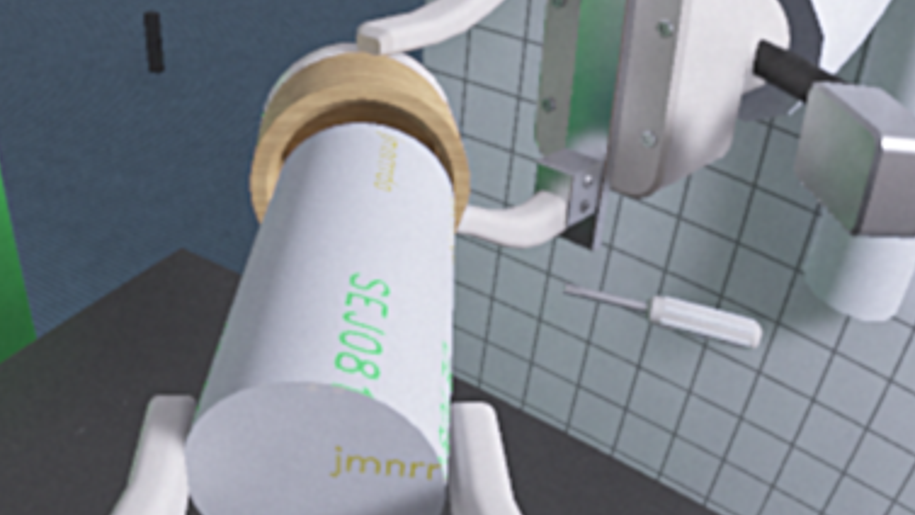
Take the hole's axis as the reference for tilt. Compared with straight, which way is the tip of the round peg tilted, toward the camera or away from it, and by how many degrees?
Toward the camera, 4°

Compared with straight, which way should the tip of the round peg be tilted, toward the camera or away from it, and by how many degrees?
Away from the camera, 4°

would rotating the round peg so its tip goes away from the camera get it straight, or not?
yes

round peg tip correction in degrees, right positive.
-7

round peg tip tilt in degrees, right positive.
7

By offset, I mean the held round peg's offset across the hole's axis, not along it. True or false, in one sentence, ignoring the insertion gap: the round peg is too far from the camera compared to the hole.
False, it is not too far from the camera.

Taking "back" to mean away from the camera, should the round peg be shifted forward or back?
back

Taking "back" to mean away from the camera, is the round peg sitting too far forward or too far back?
too far forward
